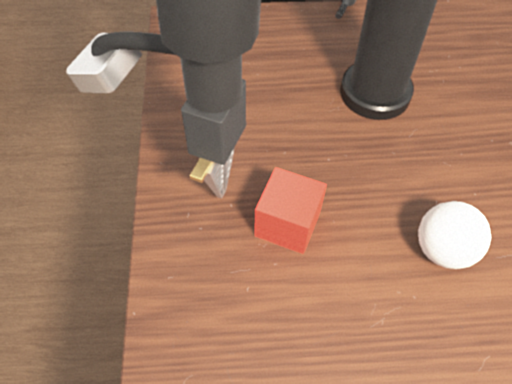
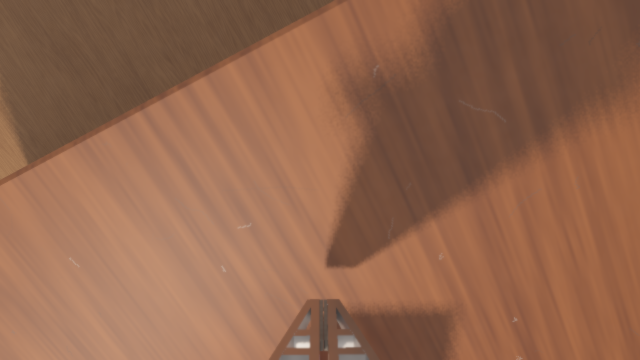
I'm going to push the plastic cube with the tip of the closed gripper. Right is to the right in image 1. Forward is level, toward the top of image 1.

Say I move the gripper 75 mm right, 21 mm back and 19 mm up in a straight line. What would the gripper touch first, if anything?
The plastic cube
